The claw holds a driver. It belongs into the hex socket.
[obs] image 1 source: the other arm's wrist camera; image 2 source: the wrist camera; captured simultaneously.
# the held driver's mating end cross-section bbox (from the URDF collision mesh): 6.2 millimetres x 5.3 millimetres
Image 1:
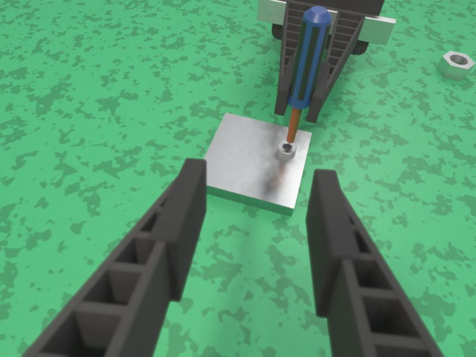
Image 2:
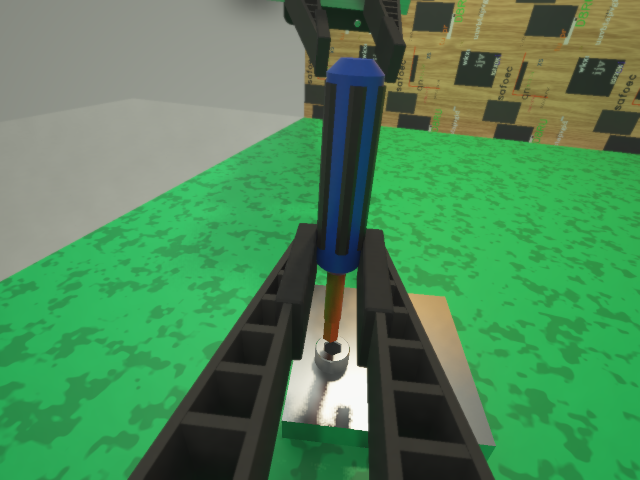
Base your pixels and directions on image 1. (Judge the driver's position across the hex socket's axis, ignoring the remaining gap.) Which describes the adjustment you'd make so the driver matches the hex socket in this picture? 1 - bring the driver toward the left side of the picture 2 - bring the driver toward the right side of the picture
1
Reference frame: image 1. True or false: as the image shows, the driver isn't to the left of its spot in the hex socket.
True
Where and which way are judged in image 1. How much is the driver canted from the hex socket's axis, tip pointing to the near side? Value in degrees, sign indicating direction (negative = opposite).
0
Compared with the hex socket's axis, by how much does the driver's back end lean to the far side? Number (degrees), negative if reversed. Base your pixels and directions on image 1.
0
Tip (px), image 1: (290, 140)
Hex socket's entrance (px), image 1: (287, 146)
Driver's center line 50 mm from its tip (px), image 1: (303, 80)
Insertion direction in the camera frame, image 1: [-0.04, 0.61, 0.79]
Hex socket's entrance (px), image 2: (332, 347)
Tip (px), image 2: (330, 336)
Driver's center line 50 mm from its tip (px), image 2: (341, 217)
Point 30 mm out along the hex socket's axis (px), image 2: (338, 285)
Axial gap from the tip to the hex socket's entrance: 6 mm
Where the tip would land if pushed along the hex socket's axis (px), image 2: (329, 347)
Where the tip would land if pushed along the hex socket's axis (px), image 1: (289, 146)
